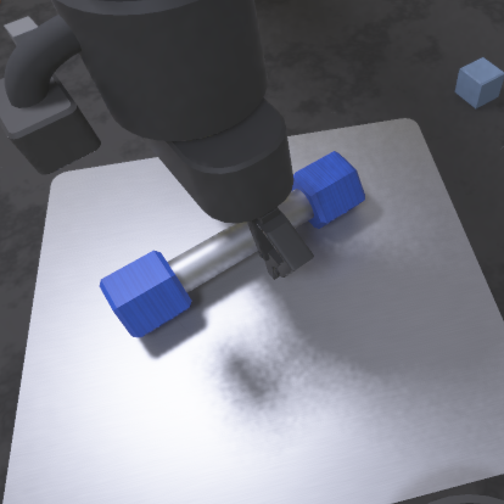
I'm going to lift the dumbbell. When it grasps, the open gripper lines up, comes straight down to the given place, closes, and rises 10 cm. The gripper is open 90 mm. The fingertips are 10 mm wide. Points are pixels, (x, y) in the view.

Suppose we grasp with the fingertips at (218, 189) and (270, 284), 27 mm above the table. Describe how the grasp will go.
It slips out of the fingers as they lift.
